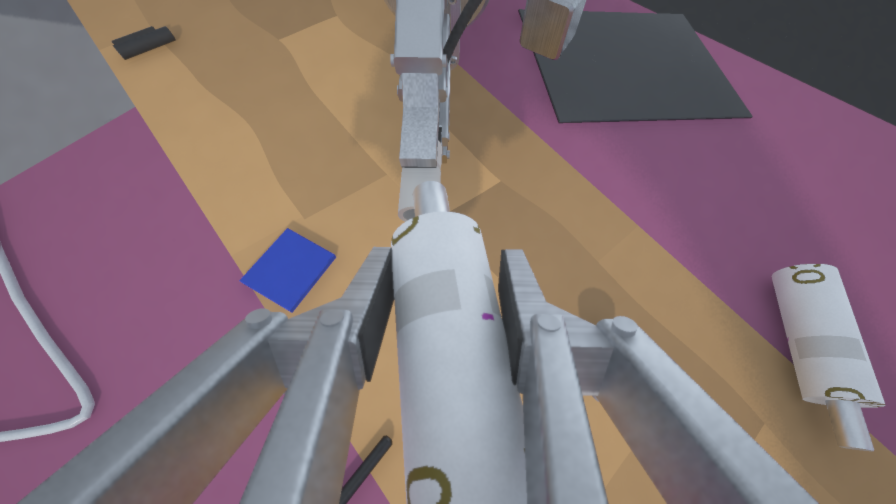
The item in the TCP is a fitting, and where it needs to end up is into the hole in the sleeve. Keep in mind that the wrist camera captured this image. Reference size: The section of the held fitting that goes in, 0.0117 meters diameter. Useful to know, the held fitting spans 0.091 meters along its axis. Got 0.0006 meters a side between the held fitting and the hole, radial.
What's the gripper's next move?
Tilt the fitting's tail end 8.5° left and 13.3° to the far side, pivoting on its tip. Shift the fitting 3.6 mm left and 25.1 mm to the far side. Then slide it straight in.

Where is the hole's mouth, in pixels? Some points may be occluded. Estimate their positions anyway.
(418, 216)

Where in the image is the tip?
(429, 192)

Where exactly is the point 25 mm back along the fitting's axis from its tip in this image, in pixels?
(438, 252)

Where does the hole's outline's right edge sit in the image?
(433, 217)

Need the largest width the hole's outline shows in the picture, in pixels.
31

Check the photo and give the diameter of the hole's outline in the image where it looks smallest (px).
14

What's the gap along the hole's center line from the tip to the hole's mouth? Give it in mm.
3.1 mm

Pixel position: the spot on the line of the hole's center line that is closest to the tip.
(417, 222)
